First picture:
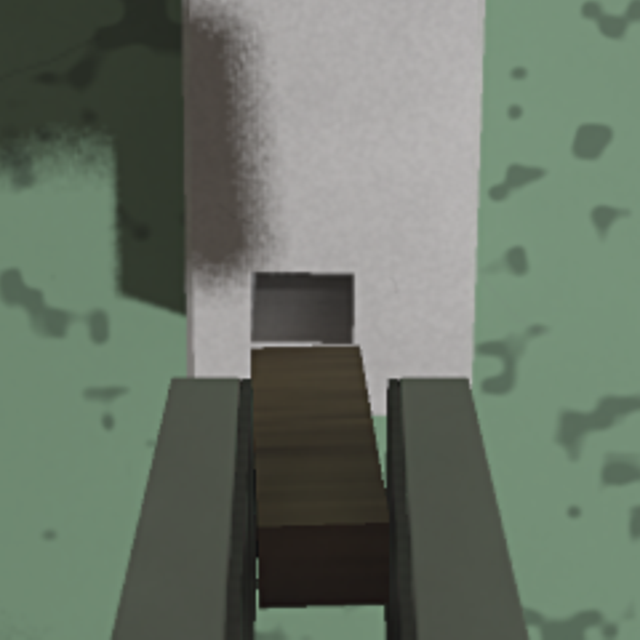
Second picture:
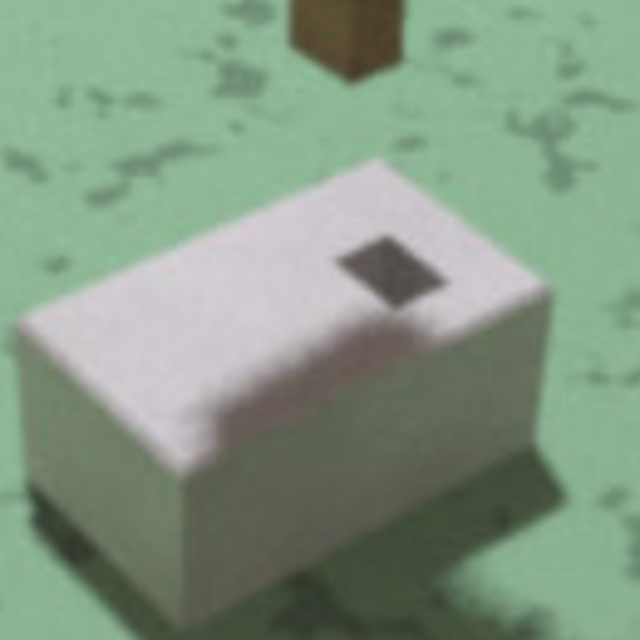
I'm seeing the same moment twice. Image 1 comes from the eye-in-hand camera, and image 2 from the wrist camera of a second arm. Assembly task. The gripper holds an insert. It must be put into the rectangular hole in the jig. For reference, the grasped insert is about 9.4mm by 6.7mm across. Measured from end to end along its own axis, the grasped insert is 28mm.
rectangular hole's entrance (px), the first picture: (302, 308)
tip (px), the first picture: (305, 381)
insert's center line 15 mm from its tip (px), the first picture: (314, 473)
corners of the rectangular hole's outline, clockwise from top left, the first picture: (250, 272), (354, 272), (353, 343), (250, 342)
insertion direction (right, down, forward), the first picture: [0.00, -0.27, 0.96]
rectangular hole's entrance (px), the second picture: (391, 271)
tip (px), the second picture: (346, 55)
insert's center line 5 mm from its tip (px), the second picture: (346, 9)
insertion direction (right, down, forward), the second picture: [-0.02, 0.73, 0.69]
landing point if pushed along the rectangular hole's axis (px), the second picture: (335, 294)
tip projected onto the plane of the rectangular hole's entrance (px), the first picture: (307, 242)
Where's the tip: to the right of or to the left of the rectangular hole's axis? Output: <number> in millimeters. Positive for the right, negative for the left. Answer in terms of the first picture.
0.4
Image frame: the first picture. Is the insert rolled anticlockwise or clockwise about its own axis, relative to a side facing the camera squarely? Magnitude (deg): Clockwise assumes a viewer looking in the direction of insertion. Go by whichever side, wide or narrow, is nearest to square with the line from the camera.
5 deg clockwise
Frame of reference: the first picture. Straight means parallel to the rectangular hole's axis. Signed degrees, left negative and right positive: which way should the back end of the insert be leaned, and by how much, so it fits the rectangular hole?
-3°
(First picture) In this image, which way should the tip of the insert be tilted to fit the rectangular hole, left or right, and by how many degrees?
Right, 3 degrees
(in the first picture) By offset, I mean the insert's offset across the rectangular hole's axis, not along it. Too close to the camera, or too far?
Too close.
